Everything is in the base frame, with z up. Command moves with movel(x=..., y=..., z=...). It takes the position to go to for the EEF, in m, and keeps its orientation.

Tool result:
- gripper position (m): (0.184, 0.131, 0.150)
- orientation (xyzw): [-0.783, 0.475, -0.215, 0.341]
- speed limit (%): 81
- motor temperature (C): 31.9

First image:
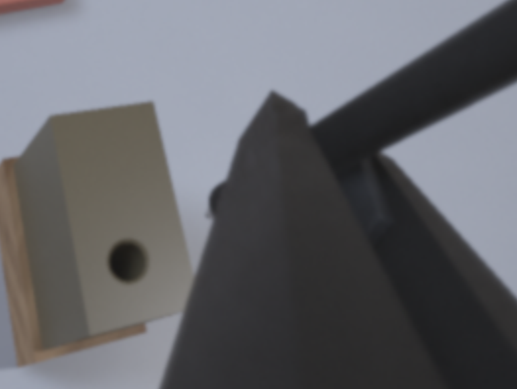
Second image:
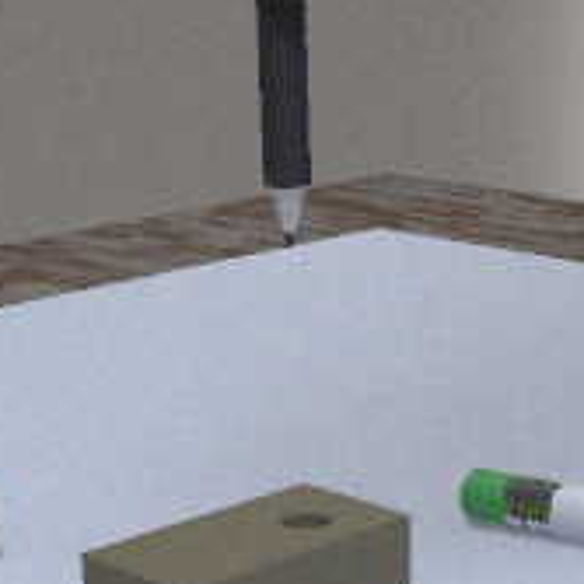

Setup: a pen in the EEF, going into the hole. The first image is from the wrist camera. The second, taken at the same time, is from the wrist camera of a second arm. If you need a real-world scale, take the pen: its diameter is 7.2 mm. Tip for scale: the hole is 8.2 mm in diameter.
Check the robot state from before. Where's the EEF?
(0.184, 0.131, 0.150)
